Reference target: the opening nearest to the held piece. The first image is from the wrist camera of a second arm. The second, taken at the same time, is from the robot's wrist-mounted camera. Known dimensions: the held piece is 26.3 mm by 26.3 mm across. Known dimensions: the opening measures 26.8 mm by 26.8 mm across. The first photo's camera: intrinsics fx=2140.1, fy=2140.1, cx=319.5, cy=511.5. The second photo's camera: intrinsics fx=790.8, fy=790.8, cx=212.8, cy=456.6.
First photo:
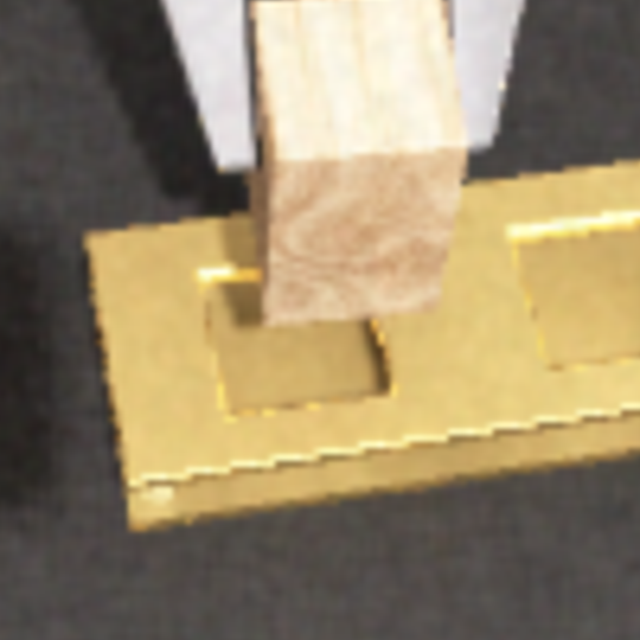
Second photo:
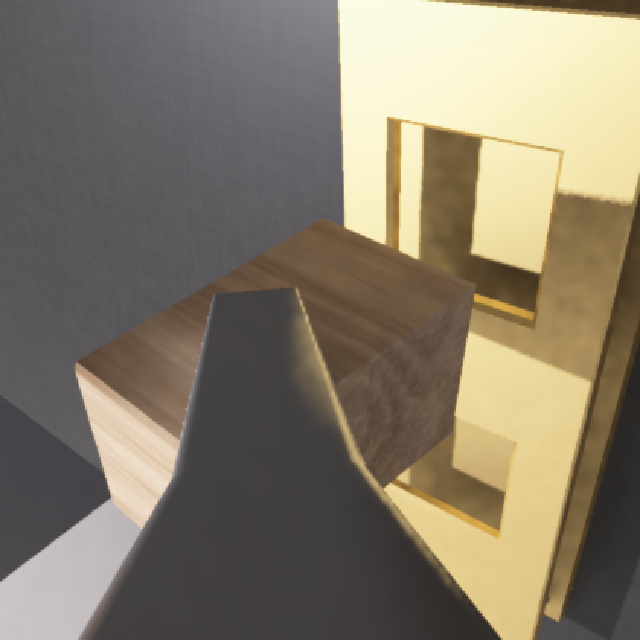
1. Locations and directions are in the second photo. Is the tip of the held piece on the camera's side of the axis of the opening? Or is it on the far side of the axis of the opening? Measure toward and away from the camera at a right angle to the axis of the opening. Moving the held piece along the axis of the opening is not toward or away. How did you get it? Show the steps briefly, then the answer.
The second photo: tip at (392, 324), opening at (461, 224)
The first photo: tip at (340, 246), opening at (296, 331)
Let g be the gap along the axis, d the offset away from the second photo's camera, and s the offset downward in the second photo
s ≈ 5.7 mm
In the second photo it looks 15.7 mm out along the axis: 0.65 g + 0.76 d - 0.03 s = 15.7
In the first photo it looks 13.4 mm out along the axis: 0.55 g - 0.41 d + 0.73 s = 13.4
Solving: g = 19.8 mm, d = 4.0 mm
Answer: Far side
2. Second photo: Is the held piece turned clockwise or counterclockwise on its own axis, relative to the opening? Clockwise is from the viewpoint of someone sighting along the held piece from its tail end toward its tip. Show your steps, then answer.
Across its tip, its midline runs from (330, 293) to (461, 360)
Matched to the opening, that would run from (330, 297) to (462, 355)
So it's rolled about 4° clockwise
Answer: Clockwise
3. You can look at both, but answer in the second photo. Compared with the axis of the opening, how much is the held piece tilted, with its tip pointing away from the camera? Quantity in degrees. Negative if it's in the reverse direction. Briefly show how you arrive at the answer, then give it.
If it were straight, the held piece would be seen about 48° from end-on
It's seen about 50° from end-on
Its tail end leans 50 - 48 = 2° away from the camera, so its tip points towards the camera
Answer: -2
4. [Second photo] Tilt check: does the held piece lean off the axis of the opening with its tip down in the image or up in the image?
Down
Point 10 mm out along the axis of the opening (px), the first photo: (298, 296)
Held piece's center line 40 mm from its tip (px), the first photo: (356, 94)
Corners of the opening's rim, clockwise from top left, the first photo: (201, 275), (361, 253), (393, 389), (228, 413)
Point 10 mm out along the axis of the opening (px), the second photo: (423, 252)
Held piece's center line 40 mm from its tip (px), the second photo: (187, 466)
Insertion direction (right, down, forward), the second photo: [0.70, -0.55, 0.45]
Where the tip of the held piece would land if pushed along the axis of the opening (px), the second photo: (466, 265)
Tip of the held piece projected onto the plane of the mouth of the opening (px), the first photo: (335, 317)
